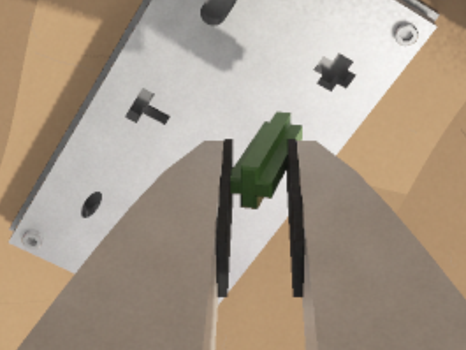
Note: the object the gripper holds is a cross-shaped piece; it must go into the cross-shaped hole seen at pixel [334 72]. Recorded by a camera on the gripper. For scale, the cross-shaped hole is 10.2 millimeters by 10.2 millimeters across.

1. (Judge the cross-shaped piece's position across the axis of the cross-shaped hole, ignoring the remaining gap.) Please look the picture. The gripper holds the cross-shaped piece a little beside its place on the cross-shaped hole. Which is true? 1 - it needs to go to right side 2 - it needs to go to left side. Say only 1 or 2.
1
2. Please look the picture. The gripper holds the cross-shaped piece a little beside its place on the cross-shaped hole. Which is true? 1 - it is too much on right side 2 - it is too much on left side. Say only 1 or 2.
2
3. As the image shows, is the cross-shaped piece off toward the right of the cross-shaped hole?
No
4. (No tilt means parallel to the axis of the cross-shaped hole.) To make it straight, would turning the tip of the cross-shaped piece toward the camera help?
Yes
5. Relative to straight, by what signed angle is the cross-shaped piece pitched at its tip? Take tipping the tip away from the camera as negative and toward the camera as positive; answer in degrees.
-10°
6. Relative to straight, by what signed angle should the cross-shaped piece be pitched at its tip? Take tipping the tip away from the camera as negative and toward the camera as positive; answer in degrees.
+10°
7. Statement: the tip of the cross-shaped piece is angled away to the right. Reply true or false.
true
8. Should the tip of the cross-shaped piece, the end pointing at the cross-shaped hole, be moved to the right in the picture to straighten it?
No
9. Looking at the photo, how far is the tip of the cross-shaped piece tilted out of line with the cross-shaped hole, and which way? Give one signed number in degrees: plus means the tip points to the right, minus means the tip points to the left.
12°
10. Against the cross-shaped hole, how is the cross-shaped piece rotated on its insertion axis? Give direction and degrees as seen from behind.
Anticlockwise 32°
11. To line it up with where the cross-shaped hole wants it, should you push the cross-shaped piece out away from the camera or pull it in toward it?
Pull in
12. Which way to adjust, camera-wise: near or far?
Near.
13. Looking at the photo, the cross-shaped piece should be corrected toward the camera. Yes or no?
Yes
